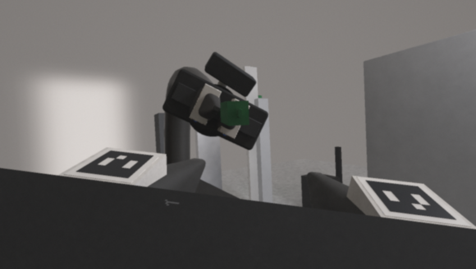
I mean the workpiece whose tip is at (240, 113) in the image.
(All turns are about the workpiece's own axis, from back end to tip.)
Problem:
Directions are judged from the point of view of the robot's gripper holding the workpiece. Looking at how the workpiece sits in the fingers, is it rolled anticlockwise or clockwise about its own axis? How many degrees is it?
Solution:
clockwise, 28°
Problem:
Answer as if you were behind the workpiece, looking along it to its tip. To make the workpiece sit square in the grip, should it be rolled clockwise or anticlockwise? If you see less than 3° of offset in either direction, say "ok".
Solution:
anticlockwise
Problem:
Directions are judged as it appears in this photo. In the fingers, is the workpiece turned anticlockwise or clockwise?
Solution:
anticlockwise
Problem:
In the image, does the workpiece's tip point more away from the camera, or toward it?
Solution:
toward
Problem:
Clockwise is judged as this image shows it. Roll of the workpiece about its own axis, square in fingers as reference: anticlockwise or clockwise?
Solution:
anticlockwise
